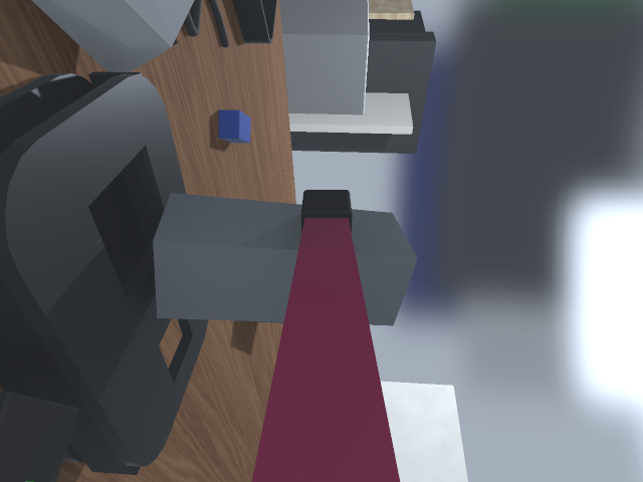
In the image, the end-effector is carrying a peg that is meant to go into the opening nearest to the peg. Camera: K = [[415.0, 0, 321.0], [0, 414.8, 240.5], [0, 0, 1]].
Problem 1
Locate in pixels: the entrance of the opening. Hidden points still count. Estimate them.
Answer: (137, 222)

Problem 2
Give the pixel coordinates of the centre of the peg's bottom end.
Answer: (164, 253)

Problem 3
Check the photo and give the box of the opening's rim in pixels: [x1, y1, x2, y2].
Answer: [91, 149, 169, 300]

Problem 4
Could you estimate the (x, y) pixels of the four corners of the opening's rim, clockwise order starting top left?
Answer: (145, 149), (169, 233), (129, 300), (91, 207)

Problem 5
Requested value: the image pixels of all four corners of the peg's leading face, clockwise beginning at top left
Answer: (170, 192), (172, 262), (157, 318), (152, 240)

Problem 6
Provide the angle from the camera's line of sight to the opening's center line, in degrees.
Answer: 63°

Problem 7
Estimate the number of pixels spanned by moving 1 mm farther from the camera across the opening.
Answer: 1.7

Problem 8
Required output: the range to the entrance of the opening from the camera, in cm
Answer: 13.4 cm

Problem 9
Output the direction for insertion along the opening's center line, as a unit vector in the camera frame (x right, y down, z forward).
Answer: [-1.00, -0.04, 0.06]

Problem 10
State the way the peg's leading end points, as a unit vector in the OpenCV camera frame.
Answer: [-0.98, -0.07, -0.20]

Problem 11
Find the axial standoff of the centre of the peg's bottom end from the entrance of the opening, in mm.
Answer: 5.3 mm

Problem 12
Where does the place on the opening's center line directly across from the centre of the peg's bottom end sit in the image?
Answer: (155, 223)

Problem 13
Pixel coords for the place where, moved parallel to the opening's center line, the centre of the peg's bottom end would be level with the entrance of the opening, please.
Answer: (147, 252)

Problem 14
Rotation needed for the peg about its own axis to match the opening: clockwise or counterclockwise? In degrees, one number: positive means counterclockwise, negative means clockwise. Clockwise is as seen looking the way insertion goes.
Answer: 5

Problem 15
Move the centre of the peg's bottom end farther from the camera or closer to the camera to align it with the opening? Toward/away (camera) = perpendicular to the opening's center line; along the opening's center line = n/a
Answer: Closer

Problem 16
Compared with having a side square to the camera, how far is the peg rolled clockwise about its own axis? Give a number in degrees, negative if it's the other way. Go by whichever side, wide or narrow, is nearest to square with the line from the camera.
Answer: -36

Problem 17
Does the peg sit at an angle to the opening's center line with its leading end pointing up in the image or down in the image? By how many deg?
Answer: Up, 2°

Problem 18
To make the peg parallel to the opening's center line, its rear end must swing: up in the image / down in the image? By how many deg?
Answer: Up, 2°

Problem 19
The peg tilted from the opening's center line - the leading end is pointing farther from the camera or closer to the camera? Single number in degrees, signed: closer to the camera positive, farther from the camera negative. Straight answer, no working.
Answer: 15

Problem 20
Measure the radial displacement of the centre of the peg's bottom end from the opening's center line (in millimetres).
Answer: 11.3 mm
